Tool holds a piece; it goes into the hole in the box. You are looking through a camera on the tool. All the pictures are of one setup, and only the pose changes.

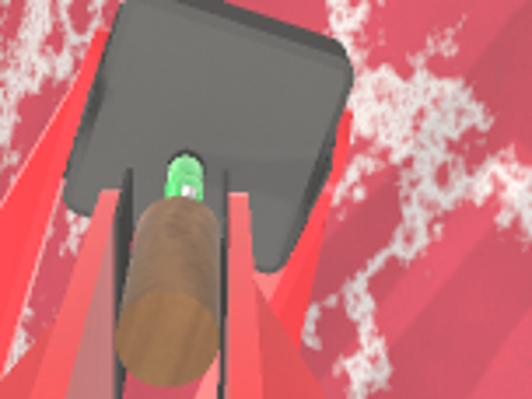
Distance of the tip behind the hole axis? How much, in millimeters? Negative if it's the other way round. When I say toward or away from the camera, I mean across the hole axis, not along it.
0

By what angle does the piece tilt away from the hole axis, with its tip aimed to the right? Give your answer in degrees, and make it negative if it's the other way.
0

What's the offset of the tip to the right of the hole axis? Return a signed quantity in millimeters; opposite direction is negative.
0

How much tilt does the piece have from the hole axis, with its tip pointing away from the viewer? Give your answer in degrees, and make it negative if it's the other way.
0
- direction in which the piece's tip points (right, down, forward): [-0.02, -0.28, 0.96]

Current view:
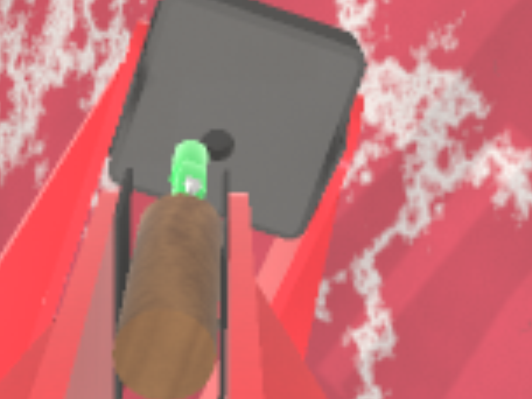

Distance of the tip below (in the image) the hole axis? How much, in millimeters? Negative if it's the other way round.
-7

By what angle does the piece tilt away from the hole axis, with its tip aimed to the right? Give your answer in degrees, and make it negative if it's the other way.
1

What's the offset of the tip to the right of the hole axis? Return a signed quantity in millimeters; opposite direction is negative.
-3

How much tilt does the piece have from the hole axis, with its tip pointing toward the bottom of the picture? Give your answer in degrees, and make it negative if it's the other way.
-4
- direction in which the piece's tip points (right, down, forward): [0.00, -0.35, 0.94]

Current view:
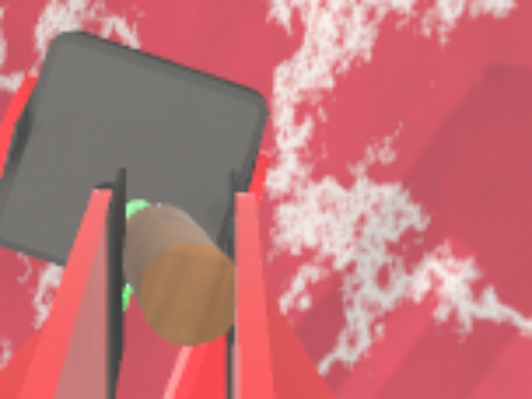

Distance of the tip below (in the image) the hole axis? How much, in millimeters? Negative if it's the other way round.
1

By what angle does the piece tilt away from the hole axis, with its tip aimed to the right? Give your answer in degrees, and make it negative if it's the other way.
-9

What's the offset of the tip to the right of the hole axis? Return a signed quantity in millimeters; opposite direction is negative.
5

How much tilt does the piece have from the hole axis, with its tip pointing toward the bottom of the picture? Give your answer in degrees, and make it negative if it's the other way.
1
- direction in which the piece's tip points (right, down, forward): [-0.18, -0.10, 0.98]

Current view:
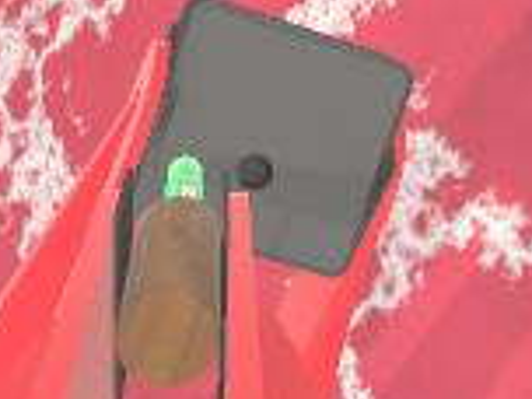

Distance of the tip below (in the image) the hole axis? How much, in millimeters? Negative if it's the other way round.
-1

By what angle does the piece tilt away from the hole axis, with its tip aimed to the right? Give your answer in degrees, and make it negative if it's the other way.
7

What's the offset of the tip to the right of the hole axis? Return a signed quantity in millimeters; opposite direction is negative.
-11

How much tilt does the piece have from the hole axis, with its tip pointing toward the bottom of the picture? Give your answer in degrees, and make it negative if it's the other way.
-6
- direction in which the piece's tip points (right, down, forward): [-0.02, -0.28, 0.96]

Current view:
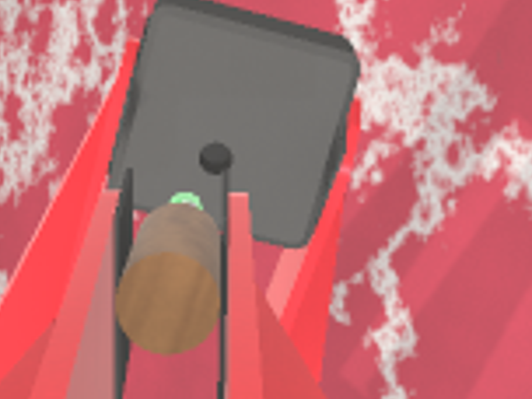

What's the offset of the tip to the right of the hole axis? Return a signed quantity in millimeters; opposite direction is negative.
-4

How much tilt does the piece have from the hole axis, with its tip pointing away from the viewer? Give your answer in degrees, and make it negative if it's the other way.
9
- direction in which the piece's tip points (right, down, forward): [-0.03, -0.13, 0.99]

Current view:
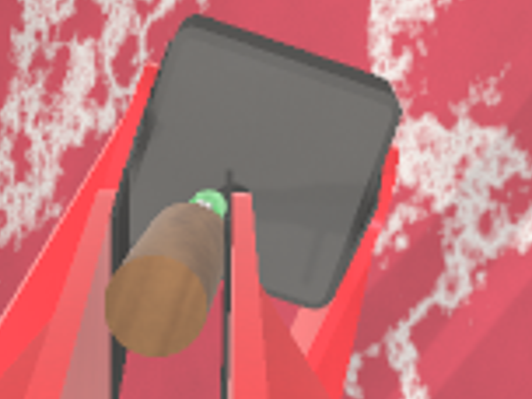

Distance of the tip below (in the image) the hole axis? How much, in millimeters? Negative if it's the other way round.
0

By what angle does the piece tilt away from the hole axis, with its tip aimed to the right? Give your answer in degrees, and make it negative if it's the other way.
3

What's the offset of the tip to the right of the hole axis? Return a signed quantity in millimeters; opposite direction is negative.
-3

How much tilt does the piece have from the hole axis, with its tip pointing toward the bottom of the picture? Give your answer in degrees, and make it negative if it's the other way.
5
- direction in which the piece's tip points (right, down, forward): [0.05, -0.14, 0.99]

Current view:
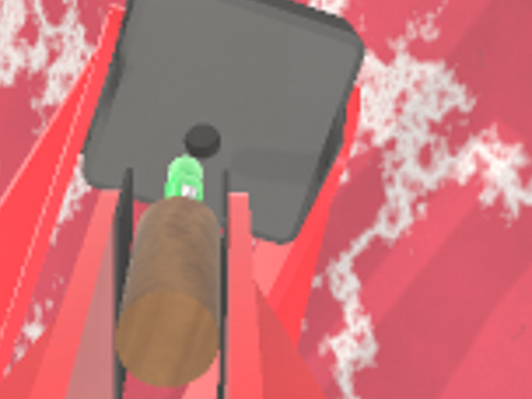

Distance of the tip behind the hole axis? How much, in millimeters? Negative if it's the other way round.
2

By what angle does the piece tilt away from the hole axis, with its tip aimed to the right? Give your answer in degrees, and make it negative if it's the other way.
3

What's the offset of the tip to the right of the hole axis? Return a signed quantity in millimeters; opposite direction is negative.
-3
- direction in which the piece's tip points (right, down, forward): [-0.02, -0.28, 0.96]
